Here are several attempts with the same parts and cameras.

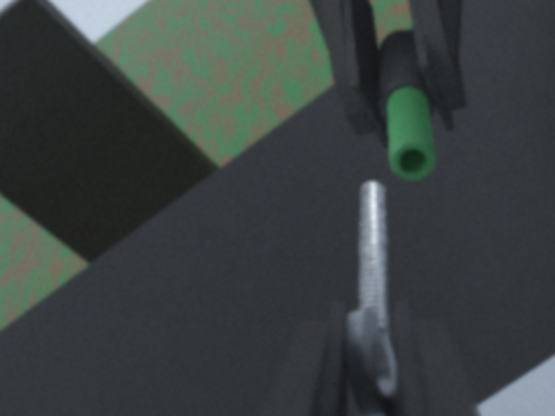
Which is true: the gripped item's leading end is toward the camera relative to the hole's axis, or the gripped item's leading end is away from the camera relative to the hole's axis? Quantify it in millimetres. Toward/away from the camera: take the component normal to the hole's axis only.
away, 3.2 mm
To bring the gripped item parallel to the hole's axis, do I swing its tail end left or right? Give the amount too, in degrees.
right, 1 degree
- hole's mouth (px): [412, 161]
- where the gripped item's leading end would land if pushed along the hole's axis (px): [373, 181]
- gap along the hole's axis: 3.1 mm

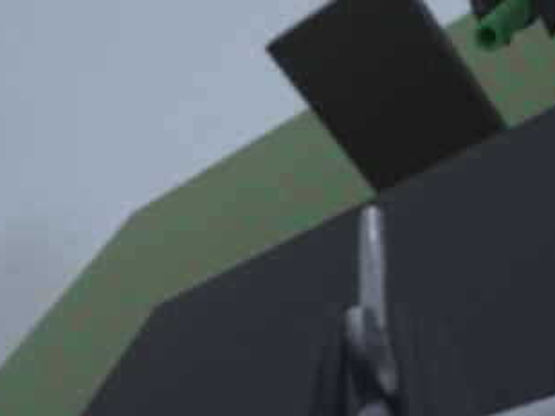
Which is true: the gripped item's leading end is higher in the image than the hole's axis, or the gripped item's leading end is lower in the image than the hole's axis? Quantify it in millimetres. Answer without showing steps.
lower, 8.8 mm
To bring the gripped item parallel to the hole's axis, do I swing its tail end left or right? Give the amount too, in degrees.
left, 26 degrees
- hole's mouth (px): [487, 36]
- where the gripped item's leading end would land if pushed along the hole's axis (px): [502, 77]
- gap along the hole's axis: 67.9 mm

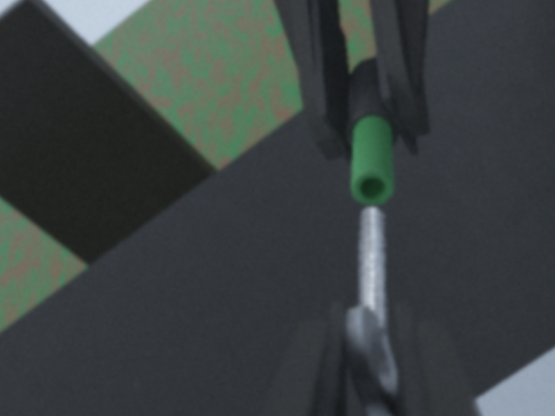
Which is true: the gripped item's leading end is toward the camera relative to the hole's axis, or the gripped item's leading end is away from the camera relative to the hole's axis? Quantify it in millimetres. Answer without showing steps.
0.0 mm
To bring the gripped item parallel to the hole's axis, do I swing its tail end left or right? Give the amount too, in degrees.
0 degrees
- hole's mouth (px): [372, 188]
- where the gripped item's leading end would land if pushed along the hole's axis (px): [372, 188]
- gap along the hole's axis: 9.4 mm

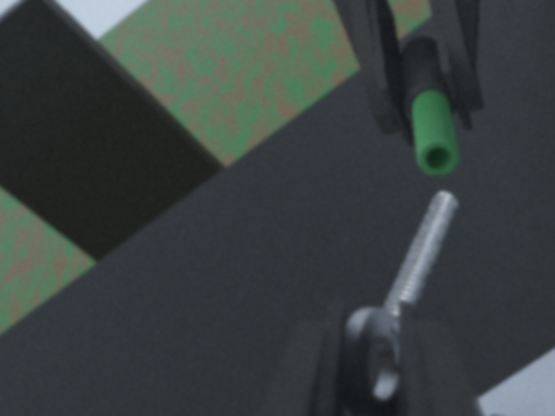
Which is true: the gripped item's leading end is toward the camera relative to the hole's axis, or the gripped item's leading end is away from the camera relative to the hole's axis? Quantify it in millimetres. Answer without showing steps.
toward, 1.2 mm
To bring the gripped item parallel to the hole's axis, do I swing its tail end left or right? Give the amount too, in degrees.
right, 20 degrees
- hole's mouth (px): [438, 158]
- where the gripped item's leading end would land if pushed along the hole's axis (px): [438, 152]
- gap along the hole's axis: 17.0 mm

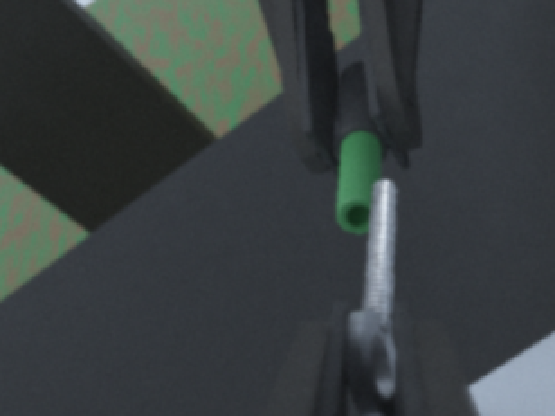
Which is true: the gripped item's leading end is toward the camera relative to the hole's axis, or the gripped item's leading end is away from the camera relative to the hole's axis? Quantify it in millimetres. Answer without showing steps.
toward, 5.4 mm
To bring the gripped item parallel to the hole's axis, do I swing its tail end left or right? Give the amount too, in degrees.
right, 3 degrees
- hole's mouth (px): [359, 216]
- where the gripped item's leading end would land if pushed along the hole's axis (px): [385, 188]
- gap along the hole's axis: 0.4 mm

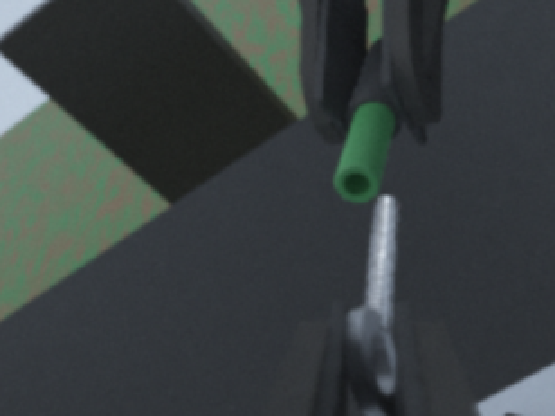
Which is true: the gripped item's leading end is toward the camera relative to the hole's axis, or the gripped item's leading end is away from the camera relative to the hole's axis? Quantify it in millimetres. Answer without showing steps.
away, 1.9 mm
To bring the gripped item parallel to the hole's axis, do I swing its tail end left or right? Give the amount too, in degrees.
left, 4 degrees
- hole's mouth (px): [356, 184]
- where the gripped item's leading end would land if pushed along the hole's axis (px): [387, 202]
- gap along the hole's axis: 0.8 mm

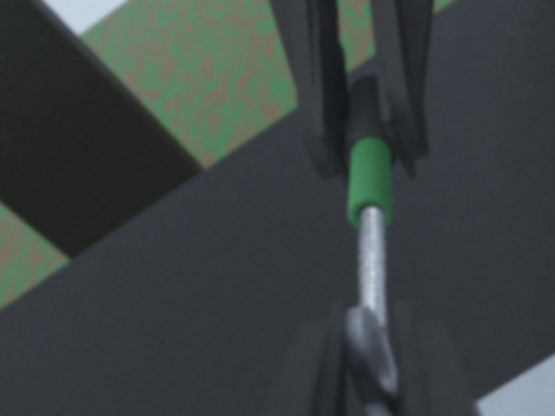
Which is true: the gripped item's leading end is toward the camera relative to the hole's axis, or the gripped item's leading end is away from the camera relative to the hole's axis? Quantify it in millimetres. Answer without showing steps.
toward, 2.0 mm
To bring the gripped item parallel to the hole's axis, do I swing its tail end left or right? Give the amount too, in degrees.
0 degrees
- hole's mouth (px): [370, 214]
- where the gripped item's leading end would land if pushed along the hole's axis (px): [372, 204]
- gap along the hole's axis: 4.0 mm

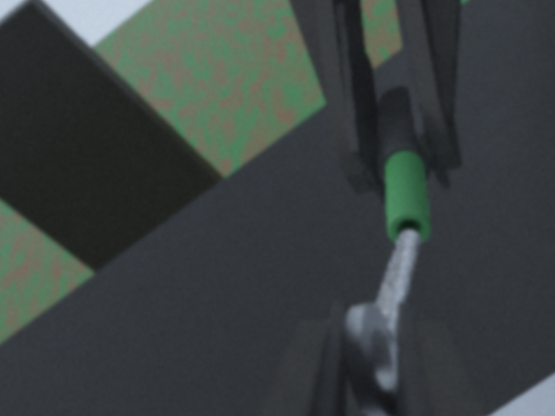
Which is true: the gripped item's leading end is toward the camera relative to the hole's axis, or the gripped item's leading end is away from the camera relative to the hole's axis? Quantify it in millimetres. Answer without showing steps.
0.0 mm
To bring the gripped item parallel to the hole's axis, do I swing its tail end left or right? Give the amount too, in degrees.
right, 9 degrees
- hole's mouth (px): [409, 230]
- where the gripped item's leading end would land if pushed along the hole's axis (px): [409, 229]
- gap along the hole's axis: 3.3 mm
